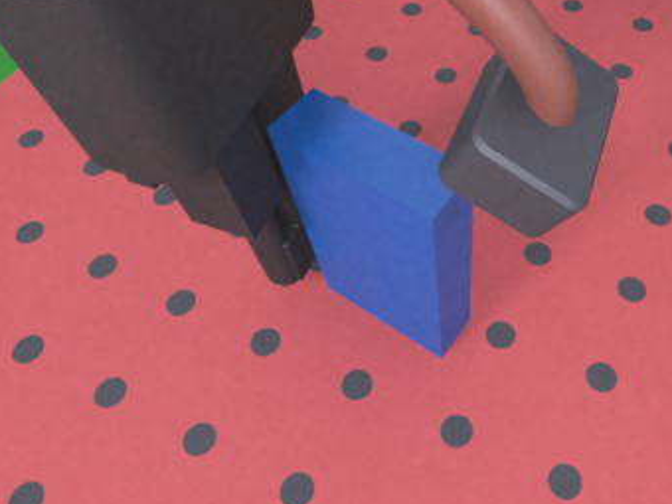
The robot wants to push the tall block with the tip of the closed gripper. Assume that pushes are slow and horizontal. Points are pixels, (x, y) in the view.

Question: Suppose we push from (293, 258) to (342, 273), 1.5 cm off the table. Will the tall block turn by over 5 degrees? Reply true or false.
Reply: false
